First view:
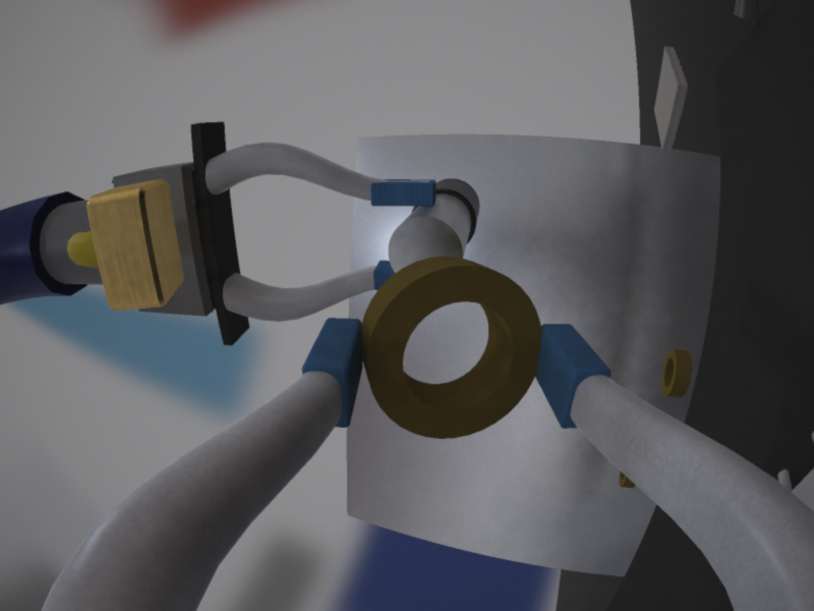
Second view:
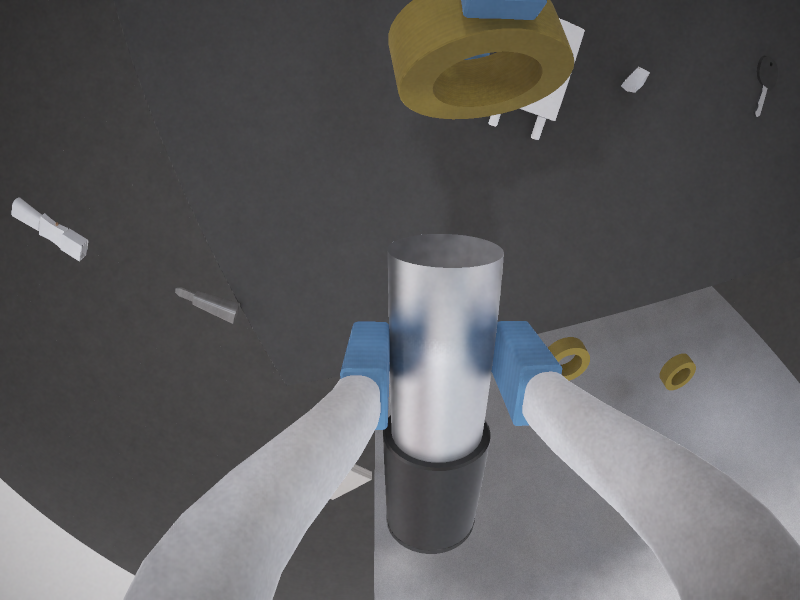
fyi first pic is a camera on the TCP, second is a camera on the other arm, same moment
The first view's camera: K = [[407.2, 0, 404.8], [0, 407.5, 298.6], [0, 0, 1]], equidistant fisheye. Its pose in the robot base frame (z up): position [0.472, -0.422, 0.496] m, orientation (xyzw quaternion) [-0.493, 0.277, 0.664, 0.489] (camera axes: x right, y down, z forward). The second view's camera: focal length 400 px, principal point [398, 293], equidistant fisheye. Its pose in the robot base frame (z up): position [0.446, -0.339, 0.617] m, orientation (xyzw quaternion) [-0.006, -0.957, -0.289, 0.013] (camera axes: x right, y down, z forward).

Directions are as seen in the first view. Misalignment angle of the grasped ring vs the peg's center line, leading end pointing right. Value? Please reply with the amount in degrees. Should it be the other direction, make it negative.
-19
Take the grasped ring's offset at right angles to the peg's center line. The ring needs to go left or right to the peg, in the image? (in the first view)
Left
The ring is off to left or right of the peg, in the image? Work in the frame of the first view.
Right
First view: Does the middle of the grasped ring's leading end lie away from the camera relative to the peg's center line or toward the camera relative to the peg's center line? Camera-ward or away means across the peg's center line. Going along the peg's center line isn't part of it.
Away
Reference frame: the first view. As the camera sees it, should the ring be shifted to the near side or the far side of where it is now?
the near side
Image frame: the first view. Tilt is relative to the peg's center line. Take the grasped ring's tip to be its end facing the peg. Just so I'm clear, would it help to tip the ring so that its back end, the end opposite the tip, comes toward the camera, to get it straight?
No
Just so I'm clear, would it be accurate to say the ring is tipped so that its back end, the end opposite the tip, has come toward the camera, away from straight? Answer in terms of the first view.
Yes
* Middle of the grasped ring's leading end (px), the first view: [441, 337]
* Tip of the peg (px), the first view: [425, 253]
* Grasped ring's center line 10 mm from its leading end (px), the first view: [453, 351]
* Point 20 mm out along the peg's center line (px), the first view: [413, 273]
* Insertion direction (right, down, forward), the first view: [0.20, -0.38, 0.90]
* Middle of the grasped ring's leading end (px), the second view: [488, 82]
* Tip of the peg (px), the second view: [445, 248]
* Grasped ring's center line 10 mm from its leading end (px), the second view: [478, 47]
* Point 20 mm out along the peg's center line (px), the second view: [447, 156]
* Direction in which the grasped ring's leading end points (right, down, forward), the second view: [0.16, 0.99, -0.01]
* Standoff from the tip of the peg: 37.3 mm
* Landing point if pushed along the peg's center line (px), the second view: [483, 236]
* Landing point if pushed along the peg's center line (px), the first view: [455, 285]
